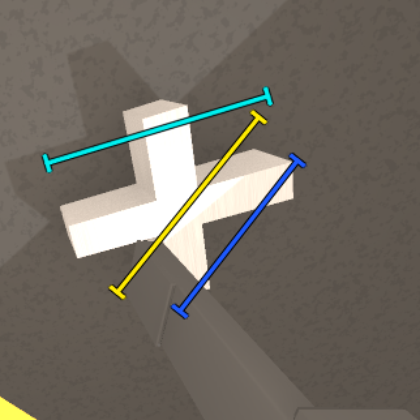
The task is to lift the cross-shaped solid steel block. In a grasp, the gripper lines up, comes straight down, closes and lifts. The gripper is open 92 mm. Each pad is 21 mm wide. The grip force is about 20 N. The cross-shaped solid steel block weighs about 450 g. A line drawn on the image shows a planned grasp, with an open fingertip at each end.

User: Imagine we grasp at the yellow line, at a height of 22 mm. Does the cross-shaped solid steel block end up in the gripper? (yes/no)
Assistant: no
